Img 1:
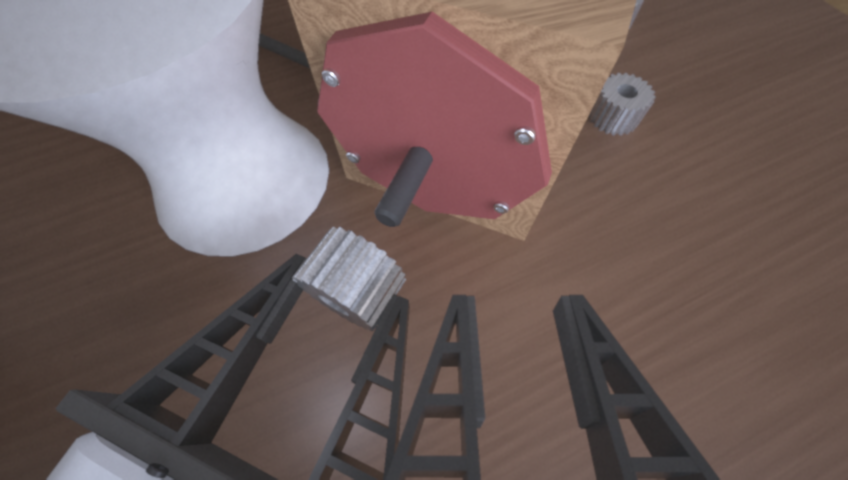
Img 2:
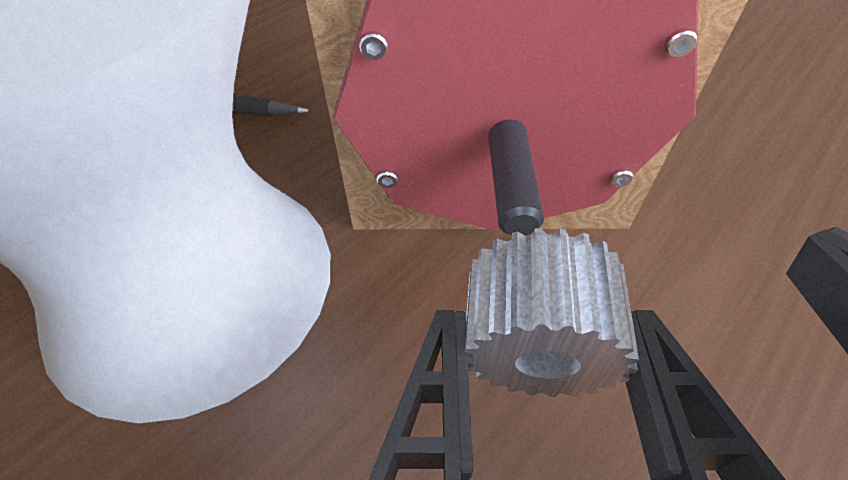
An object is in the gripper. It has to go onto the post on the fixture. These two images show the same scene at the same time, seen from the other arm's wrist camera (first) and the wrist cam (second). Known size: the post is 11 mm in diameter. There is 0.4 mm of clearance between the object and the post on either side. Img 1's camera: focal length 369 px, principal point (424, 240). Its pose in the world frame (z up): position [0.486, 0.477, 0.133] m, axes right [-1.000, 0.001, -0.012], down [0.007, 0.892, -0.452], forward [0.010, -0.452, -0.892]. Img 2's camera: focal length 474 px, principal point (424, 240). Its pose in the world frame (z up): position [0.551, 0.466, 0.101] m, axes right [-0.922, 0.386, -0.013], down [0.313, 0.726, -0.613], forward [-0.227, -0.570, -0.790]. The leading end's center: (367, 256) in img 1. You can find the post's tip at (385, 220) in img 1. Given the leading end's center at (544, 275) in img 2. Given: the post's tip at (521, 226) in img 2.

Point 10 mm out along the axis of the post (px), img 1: (373, 242)
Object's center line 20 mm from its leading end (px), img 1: (333, 305)
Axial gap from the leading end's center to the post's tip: 17.4 mm
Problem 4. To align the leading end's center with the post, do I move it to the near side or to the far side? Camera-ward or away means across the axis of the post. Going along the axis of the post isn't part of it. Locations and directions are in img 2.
Far side
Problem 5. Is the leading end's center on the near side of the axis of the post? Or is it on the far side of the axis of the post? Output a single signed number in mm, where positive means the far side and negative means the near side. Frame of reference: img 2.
-4.1
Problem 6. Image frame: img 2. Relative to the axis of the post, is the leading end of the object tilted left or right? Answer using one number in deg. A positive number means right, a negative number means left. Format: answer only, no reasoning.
6
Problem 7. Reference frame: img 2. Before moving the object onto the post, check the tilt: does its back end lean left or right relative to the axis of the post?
Left
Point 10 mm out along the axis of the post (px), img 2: (526, 259)
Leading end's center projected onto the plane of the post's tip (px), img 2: (532, 212)
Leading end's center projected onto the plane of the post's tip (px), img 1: (389, 216)
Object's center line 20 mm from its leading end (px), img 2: (547, 365)
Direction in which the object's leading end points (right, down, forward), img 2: [0.12, -0.78, 0.61]
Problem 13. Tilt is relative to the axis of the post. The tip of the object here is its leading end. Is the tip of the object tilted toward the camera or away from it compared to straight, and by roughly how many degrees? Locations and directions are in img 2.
Away from the camera, 2°
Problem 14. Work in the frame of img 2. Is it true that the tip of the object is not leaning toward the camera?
Yes
